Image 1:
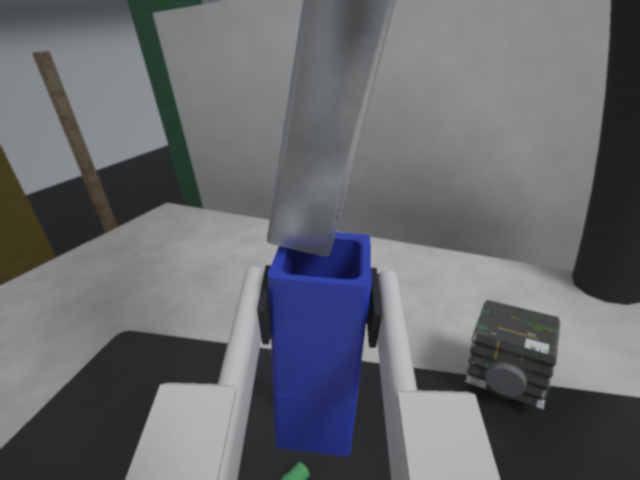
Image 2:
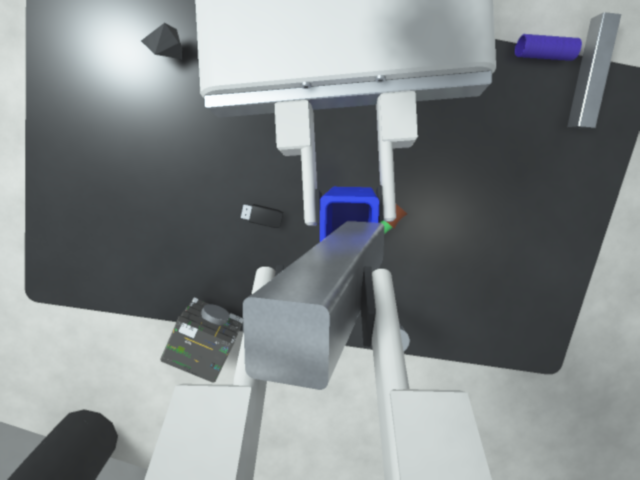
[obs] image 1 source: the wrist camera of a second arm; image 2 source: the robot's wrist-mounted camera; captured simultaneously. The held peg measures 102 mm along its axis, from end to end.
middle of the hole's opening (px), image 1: x=323, y=254
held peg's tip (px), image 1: x=302, y=234
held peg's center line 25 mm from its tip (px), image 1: x=318, y=153
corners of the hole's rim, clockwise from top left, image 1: x=292, y=233, x=361, y=238, x=360, y=279, x=279, y=272
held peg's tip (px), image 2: x=363, y=241
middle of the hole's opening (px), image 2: x=348, y=225
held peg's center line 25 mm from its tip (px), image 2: x=353, y=254
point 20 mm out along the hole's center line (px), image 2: x=347, y=233
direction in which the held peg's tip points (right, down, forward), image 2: [0.26, -0.20, 0.94]
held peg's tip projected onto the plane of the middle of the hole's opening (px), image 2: x=363, y=241
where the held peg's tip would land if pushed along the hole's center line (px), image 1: x=302, y=239
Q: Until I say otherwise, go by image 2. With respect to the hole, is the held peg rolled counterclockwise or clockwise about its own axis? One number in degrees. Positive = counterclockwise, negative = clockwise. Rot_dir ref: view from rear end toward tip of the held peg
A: 0
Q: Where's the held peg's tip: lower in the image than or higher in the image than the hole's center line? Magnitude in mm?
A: 7 mm lower
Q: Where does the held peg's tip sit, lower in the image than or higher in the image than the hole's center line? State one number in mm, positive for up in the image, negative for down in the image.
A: -7
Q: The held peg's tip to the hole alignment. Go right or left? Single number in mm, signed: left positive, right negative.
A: 7
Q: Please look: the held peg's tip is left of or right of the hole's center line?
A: right
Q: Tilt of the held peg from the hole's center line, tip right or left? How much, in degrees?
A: 10 degrees right
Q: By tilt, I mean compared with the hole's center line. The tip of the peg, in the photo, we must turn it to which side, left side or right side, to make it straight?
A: left
